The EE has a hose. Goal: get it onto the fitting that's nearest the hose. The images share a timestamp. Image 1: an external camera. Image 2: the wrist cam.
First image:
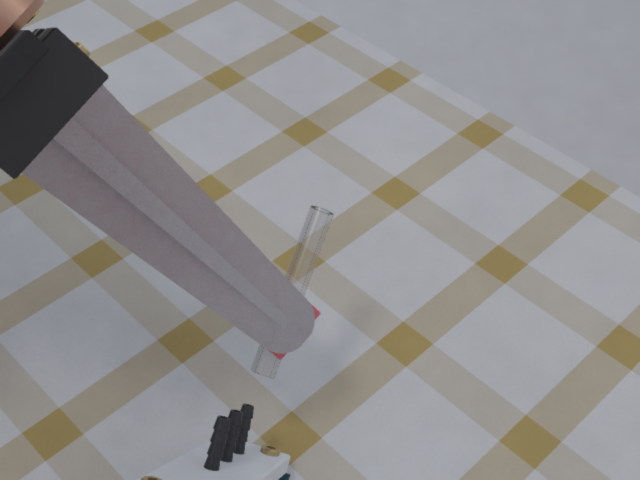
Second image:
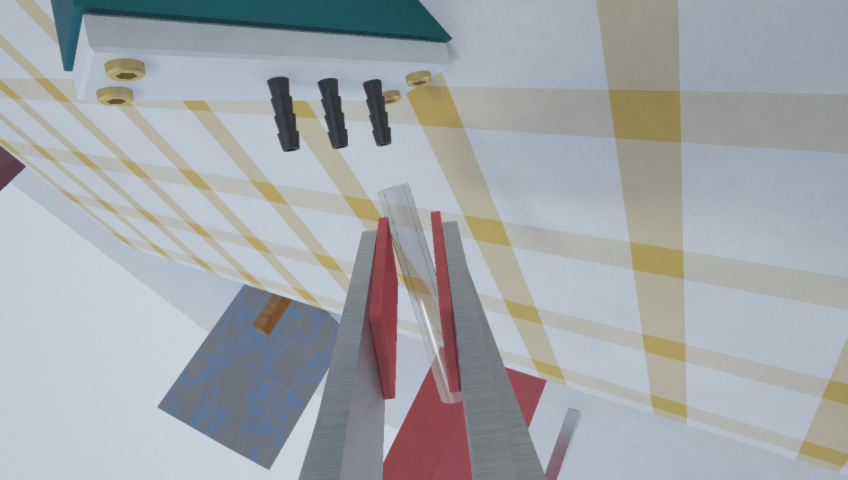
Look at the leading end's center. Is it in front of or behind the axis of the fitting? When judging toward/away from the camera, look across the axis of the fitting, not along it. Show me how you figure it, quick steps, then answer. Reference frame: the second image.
The second image: leading end at [392, 187], fitting at [384, 144]
The first image: leading end at [262, 374], fitting at [248, 405]
Let g be the gap along the axis, d the offset away from the second image's camera, and s the offset to the right in the second image
s ≈ 0.1 mm
In the second image it looks 10.0 mm out along the axis: 0.98 g + 0.19 d = 10.0
In the first image it looks 1.8 mm across the axis (right is positive): 0.94 d - 0.33 s = 1.8
Solving: g = 9.8 mm, d = 2.0 mm
So: Behind

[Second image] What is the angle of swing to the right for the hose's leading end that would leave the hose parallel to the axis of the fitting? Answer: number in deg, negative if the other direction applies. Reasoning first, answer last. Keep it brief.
Leading end at [392, 187]
50 mm back along its center line: [452, 383]
If it were straight, that would be at [434, 399]
The difference has a component of 21.4 px to the right
At about 4.19 px/mm, that's 21.4 / 4.19 = 5.1 mm
Its tail end leans asin(5.1 / 50) = 6° that way, so its leading end points to the left
So: +6

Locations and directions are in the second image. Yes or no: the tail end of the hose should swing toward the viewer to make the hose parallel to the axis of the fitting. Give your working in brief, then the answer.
If it were straight, the hose would be seen about 83° from end-on
It's seen about 92° from end-on
Its tail end leans 92 - 83 = 9° away from the viewer, so its leading end points toward the viewer
So: Yes

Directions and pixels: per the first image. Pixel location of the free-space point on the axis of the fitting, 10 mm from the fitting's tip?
[256, 373]

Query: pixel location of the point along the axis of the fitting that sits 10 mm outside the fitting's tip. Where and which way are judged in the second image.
[392, 187]

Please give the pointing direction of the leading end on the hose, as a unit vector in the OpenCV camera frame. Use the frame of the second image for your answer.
[-0.28, -0.95, -0.15]

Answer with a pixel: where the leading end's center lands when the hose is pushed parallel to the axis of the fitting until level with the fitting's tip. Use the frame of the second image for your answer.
[384, 146]

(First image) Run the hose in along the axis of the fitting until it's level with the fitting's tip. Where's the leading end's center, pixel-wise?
[254, 406]
